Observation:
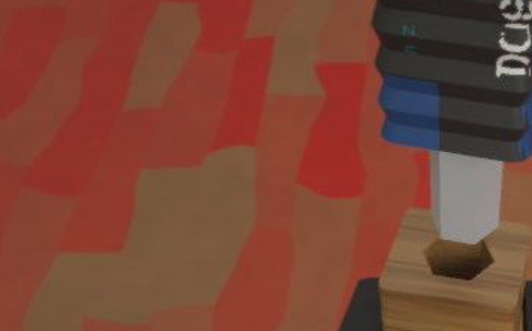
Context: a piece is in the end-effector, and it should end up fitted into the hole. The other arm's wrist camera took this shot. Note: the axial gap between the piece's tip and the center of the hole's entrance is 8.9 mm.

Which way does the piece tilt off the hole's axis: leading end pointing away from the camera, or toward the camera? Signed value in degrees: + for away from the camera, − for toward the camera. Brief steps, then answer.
If it were straight, the piece would be seen about 50° from end-on
It's seen about 47° from end-on
Its back end leans 50 - 47 = 3° toward the camera, so its leading end points away from the camera
Answer: 3

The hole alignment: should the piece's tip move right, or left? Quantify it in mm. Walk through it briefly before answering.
Leading end at (464, 222), hole at (458, 255)
Gap along the axis ≈ 8.9 mm
Pushed straight in, it lands at (463, 268)
Its miss has a component of 5.3 px right
Scale that way ≈ 6.63 px/mm
Offset = 5.3 / 6.63 = 0.8 mm
Answer: Left, 0.8 mm

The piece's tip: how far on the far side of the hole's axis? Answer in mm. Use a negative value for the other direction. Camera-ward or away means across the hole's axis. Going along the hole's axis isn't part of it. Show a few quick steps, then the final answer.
Leading end at (464, 222), hole at (458, 255)
Gap along the axis ≈ 8.9 mm
Pushed straight in, it lands at (463, 268)
Its miss has a component of 13.5 px toward the camera
Scale that way ≈ 4.57 px/mm
Offset = 13.5 / 4.57 = 3.0 mm
Answer: -3.0

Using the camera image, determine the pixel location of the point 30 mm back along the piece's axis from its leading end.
(469, 13)

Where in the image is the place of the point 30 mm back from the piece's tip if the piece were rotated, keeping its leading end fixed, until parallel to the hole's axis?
(471, 7)
